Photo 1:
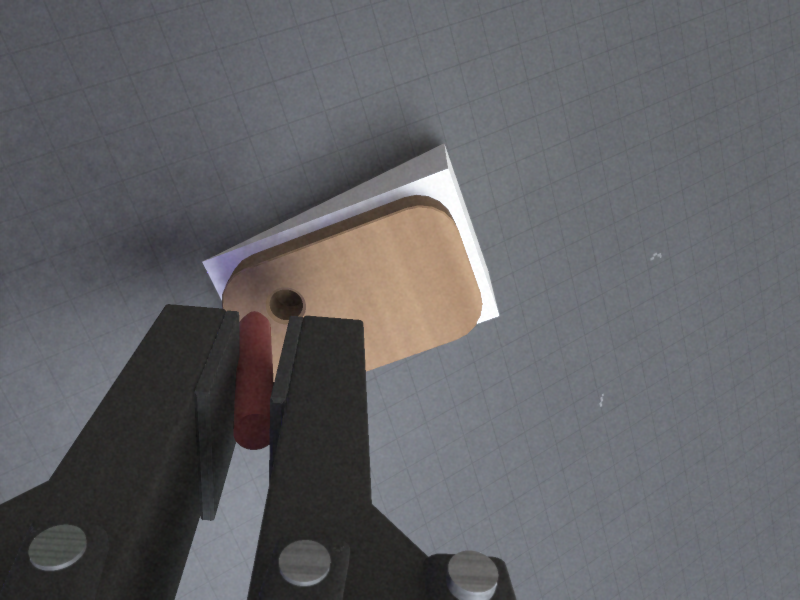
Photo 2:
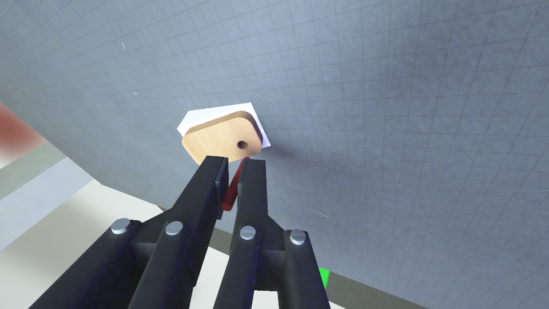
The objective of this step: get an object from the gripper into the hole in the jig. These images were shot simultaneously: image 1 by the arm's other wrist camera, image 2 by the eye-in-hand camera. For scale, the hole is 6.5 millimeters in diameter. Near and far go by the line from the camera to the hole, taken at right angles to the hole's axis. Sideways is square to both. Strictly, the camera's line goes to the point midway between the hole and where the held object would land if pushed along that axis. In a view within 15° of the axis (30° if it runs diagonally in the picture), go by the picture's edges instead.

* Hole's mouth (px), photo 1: (285, 306)
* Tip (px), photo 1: (254, 320)
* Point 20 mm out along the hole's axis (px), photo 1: (272, 351)
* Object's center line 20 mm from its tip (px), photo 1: (254, 373)
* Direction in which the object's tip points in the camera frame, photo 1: [-0.18, -0.38, 0.91]
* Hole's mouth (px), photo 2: (242, 145)
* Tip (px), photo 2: (247, 158)
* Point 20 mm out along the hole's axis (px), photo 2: (237, 166)
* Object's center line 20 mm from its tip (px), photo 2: (236, 182)
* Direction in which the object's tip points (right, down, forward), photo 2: [0.17, -0.59, 0.79]
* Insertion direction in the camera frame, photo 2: [0.02, -0.62, 0.79]
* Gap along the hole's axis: 10.9 mm
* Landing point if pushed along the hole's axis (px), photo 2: (249, 148)
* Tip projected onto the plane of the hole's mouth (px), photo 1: (263, 297)
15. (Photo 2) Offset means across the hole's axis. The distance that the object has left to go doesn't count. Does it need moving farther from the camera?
No.
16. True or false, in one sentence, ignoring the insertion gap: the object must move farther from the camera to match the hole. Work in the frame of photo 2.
False, it must not move farther from the camera.
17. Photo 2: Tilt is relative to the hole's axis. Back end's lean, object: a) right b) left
b
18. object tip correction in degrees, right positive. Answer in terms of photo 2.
-9
